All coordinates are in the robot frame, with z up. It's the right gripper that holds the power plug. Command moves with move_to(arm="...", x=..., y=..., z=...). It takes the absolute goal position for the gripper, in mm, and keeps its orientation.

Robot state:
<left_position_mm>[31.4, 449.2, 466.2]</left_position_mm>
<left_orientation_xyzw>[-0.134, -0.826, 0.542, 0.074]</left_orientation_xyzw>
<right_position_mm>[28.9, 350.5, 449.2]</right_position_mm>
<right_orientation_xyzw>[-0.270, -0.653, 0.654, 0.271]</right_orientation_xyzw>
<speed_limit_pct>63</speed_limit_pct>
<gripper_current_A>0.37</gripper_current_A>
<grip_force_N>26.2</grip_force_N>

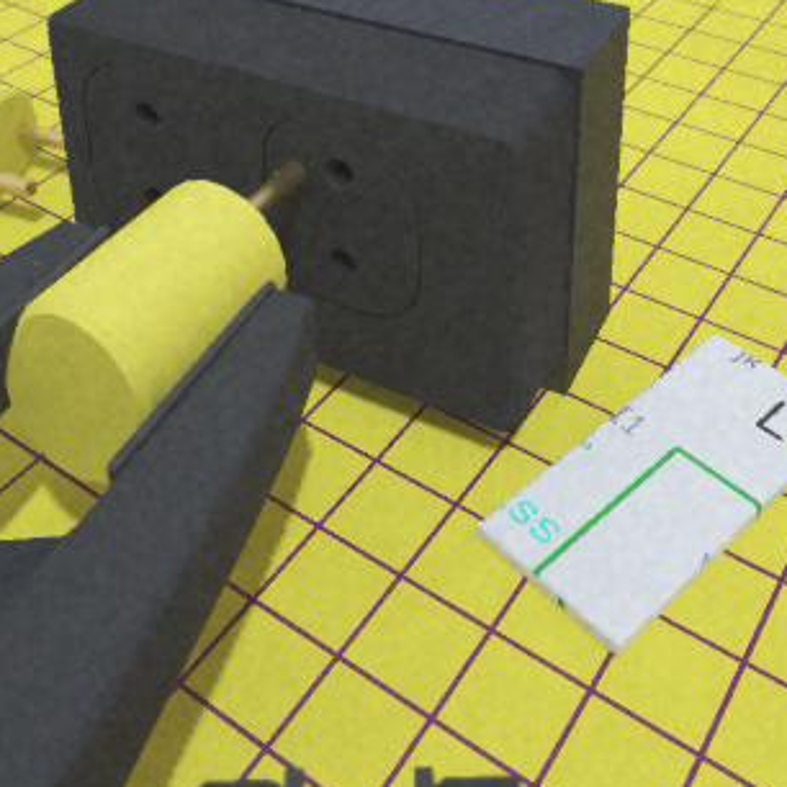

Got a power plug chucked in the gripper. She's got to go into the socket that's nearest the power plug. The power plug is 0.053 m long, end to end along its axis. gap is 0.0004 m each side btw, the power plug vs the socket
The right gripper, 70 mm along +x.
move_to(arm="right", x=98.9, y=350.5, z=449.2)
